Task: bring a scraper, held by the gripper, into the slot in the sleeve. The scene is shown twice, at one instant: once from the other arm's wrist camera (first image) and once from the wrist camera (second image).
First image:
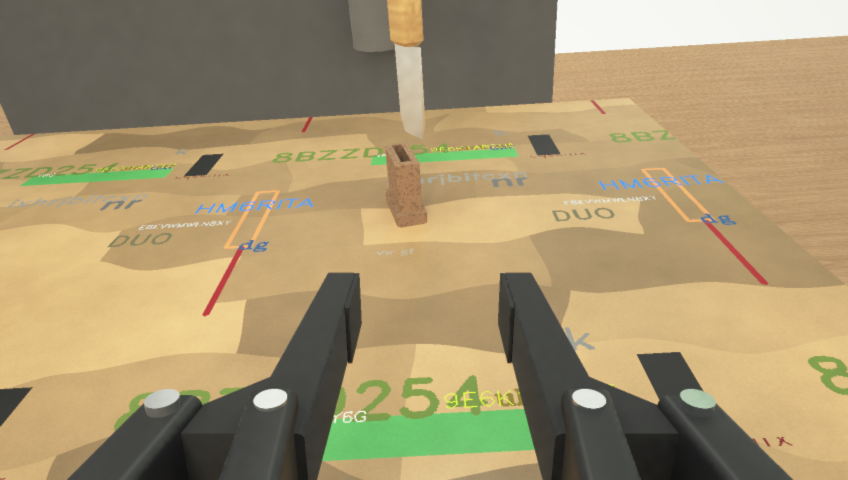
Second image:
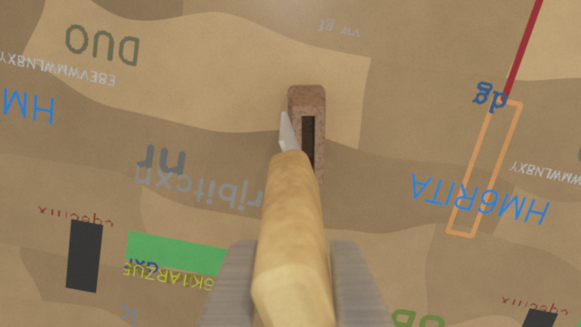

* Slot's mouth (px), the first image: (401, 152)
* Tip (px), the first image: (413, 135)
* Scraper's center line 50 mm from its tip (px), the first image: (405, 25)
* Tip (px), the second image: (293, 133)
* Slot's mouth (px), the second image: (308, 147)
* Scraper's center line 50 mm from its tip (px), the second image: (293, 186)
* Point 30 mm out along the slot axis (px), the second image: (310, 175)
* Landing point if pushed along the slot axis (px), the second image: (293, 125)
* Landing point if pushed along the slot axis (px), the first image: (415, 157)
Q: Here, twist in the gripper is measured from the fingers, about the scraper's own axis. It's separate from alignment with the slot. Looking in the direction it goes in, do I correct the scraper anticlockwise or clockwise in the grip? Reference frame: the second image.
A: clockwise
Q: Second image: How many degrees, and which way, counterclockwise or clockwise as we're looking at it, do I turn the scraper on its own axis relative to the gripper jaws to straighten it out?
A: 19 degrees clockwise
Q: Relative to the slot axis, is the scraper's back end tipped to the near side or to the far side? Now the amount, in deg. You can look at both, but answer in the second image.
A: 0 degrees
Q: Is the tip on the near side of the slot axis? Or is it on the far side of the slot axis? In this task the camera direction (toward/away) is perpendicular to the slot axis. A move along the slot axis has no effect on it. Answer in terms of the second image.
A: Near side
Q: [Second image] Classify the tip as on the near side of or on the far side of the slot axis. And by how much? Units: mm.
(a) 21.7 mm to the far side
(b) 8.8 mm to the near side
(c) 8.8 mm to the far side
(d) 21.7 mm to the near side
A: b
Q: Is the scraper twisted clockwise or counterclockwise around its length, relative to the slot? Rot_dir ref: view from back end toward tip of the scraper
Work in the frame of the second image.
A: Counterclockwise
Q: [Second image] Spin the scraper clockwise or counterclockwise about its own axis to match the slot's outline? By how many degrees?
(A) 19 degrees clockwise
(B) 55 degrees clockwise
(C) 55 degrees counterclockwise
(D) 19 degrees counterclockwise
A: A
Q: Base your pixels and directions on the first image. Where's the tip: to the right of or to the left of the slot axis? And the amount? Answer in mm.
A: Right, 6.8 mm
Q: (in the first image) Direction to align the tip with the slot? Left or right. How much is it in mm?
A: Left, 6.8 mm
